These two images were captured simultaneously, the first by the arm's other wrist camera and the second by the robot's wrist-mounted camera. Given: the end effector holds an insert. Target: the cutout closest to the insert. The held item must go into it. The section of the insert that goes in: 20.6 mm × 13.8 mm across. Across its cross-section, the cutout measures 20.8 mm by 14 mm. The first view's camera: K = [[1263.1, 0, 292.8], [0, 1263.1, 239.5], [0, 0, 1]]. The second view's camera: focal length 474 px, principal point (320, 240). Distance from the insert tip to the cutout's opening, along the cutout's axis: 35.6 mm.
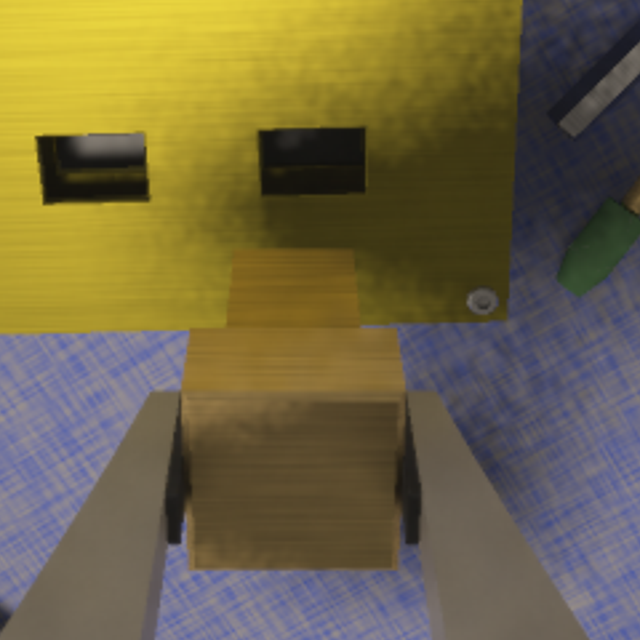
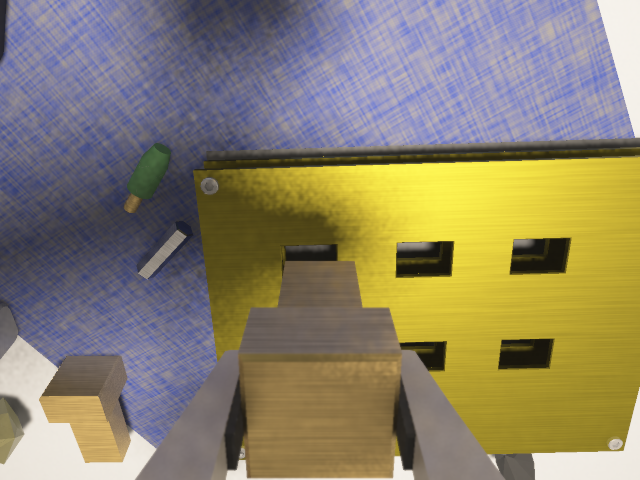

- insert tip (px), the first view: (293, 285)
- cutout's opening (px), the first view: (313, 162)
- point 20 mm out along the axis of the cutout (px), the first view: (314, 202)
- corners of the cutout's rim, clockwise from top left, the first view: (258, 130), (365, 127), (366, 194), (261, 197)
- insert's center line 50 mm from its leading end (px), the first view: (293, 446)
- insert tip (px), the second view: (319, 282)
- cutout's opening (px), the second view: (309, 263)
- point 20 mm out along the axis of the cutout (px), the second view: (308, 286)
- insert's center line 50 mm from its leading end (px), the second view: (319, 389)
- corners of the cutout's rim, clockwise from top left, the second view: (281, 246), (336, 245), (337, 278), (283, 280)
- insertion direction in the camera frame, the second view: [0.00, -0.35, 0.94]
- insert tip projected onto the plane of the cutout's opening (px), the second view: (319, 240)
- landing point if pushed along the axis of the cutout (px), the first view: (293, 205)

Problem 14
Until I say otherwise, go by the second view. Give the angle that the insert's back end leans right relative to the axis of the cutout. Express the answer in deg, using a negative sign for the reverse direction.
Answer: 0

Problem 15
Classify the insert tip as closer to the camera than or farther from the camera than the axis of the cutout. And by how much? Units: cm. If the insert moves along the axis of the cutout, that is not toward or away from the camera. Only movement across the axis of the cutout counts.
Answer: closer, 0.92 cm

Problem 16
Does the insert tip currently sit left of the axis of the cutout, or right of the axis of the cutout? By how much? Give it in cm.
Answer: right, 0.37 cm

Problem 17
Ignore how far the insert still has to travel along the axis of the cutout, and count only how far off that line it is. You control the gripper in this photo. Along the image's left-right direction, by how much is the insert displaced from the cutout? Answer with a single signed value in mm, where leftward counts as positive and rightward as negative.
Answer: -3.7 mm

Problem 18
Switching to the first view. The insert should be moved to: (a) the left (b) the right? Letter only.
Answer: b

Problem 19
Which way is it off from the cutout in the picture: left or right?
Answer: Left
